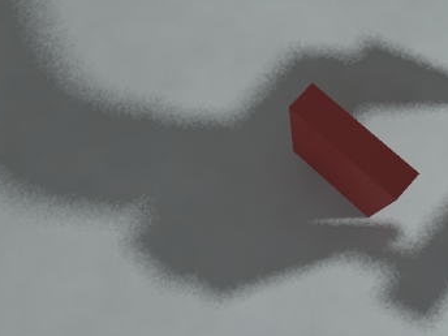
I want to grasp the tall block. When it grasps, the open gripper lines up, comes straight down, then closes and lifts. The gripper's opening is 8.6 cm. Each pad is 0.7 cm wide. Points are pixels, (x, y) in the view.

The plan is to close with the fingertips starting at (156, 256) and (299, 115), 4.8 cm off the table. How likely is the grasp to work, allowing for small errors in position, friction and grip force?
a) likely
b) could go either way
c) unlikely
c
